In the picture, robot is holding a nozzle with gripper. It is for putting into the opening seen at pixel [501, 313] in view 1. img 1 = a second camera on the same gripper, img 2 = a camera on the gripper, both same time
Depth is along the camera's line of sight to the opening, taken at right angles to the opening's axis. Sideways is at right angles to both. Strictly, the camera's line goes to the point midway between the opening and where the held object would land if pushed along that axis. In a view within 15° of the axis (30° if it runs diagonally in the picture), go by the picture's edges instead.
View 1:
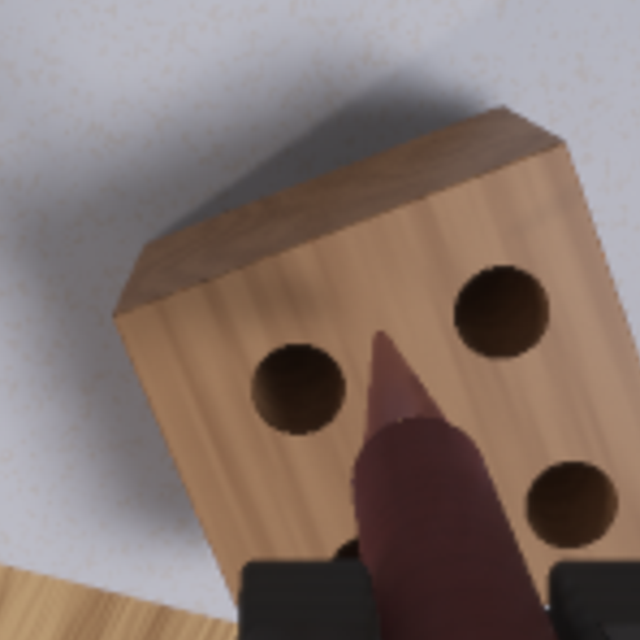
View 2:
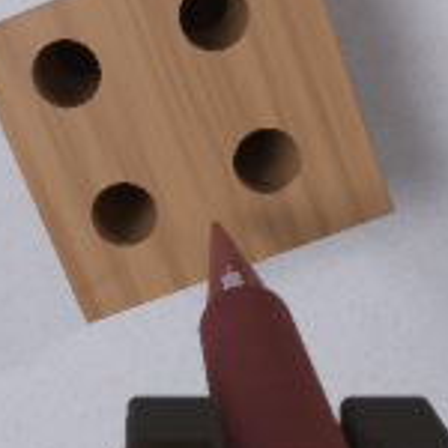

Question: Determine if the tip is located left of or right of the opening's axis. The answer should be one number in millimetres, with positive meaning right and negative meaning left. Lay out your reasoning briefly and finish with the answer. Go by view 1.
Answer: Tip at (381, 338), opening at (501, 313)
Gap along the axis ≈ 11.1 mm
Pushed straight in, it lands at (374, 318)
Its miss has a component of 116.2 px left
Scale that way ≈ 6.92 px/mm
Offset = 116.2 / 6.92 = 16.8 mm
Final answer: -16.8
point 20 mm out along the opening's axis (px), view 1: (527, 350)
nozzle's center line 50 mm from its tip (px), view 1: (417, 473)
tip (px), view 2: (216, 226)
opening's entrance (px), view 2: (124, 214)
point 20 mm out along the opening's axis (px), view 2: (122, 244)
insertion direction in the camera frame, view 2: [0.00, -0.25, 0.97]
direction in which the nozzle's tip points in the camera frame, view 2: [-0.01, -0.25, 0.97]
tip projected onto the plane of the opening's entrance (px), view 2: (212, 210)
